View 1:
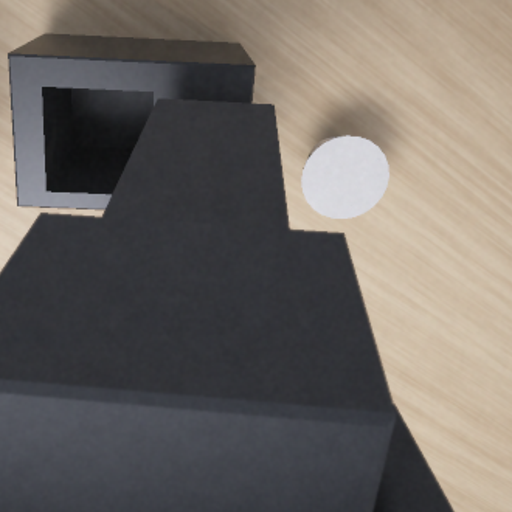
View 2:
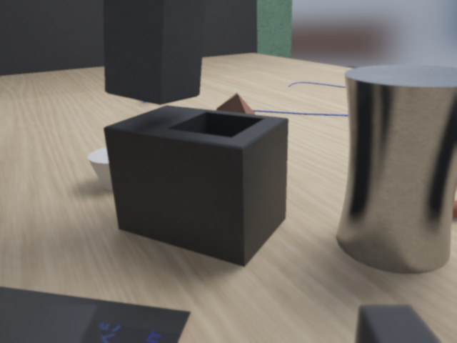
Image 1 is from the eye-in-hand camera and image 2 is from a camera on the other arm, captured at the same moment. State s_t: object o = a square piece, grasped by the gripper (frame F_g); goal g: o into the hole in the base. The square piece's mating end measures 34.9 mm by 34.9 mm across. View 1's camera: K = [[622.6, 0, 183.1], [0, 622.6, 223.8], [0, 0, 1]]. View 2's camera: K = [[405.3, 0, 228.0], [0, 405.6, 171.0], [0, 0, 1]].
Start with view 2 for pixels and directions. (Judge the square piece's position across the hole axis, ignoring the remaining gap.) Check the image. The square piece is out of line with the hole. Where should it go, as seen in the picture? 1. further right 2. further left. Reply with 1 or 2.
1

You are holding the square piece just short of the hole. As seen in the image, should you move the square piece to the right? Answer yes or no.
Yes

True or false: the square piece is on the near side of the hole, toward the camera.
False

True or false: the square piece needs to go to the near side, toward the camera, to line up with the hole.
True

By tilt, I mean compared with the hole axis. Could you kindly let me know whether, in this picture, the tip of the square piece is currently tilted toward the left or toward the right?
The tip is tilted toward the left.
